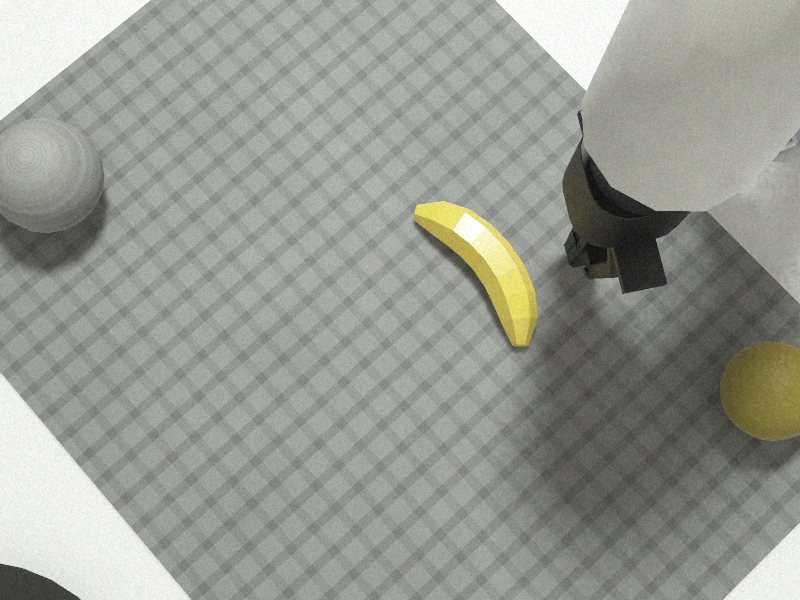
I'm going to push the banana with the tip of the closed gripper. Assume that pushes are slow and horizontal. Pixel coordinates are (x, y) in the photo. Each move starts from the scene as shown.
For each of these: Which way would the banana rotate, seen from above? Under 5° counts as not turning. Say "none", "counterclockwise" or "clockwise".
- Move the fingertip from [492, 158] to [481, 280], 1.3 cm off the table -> counterclockwise
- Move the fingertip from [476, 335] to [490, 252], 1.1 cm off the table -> counterclockwise
